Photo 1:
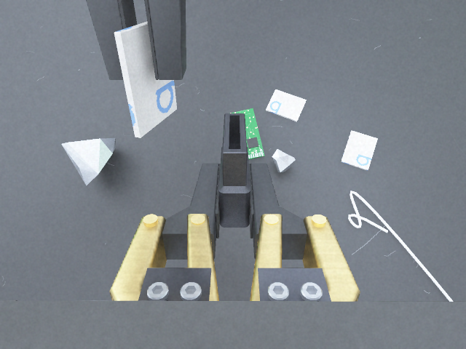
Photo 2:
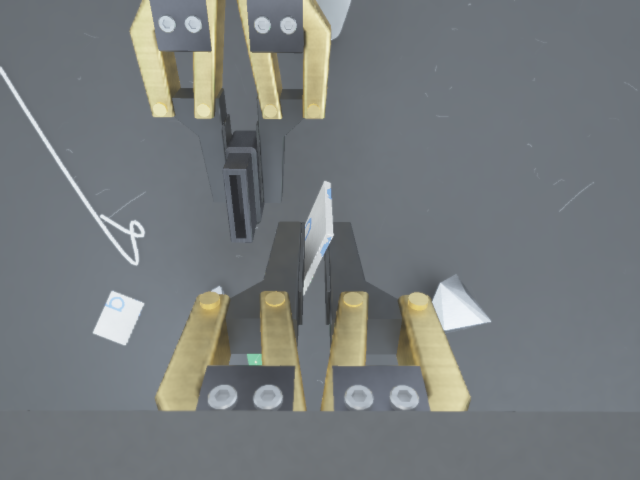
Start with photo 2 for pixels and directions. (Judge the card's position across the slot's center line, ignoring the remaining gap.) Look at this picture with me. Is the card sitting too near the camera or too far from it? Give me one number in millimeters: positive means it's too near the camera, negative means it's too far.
+6 mm
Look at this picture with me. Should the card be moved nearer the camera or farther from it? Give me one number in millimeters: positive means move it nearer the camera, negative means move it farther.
-6 mm
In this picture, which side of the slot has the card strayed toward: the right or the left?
It has strayed toward the right.
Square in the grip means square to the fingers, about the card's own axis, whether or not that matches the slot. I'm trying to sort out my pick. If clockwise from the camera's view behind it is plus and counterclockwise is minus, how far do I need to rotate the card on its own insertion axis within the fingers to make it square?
-21°
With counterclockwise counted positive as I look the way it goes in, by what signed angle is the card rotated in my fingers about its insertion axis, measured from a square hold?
-21°
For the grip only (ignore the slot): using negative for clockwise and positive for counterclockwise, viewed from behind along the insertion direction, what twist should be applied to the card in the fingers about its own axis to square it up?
21°
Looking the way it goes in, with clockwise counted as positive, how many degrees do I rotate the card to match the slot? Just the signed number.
-21
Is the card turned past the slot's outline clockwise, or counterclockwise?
clockwise
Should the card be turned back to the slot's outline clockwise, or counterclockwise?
counterclockwise
